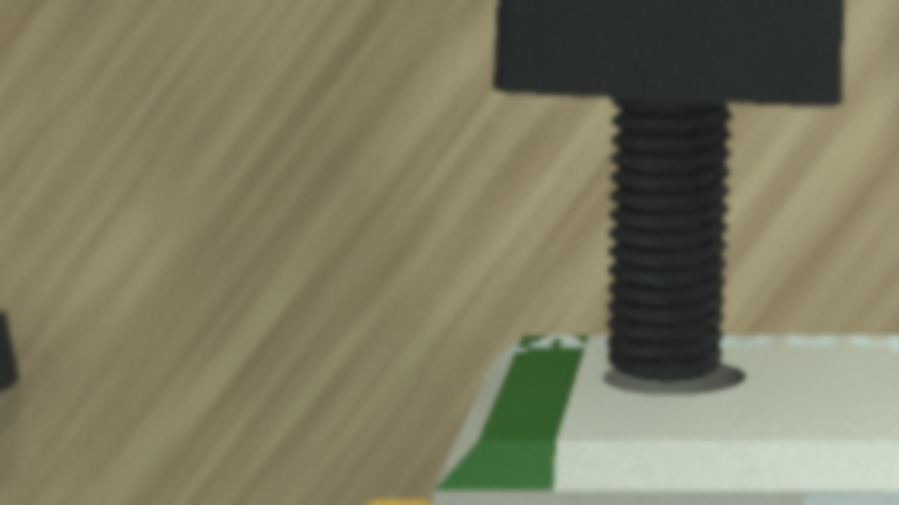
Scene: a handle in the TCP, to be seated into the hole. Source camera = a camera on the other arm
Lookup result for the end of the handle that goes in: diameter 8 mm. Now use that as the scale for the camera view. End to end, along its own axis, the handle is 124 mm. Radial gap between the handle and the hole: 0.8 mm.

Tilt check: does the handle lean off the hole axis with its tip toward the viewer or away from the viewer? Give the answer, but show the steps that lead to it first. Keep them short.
If it were straight, the handle would be seen about 76° from end-on
It's seen about 69° from end-on
Its tail end leans 76 - 69 = 7° toward the viewer, so its tip points away from the viewer
Answer: Away
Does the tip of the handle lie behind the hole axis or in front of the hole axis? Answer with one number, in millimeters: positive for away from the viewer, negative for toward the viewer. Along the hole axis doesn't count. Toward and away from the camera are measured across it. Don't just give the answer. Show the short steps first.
Tip at (664, 361), hole at (674, 376)
Gap along the axis ≈ 0.6 mm
Pushed straight in, it lands at (664, 370)
Its miss has a component of 6.5 px away from the viewer
Scale that way ≈ 3.74 px/mm
Offset = 6.5 / 3.74 = 1.7 mm
Answer: 1.7
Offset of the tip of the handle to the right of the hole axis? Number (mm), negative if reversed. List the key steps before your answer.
Tip at (664, 361), hole at (674, 376)
Gap along the axis ≈ 0.6 mm
Pushed straight in, it lands at (664, 370)
Its miss has a component of 10.2 px to the left
Scale that way ≈ 14.95 px/mm
Offset = 10.2 / 14.95 = 0.7 mm
Answer: -0.7
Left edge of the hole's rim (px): (602, 377)
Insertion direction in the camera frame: [0.00, 0.97, 0.23]
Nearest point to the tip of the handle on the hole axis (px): (674, 367)
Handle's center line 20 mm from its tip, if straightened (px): (661, 64)
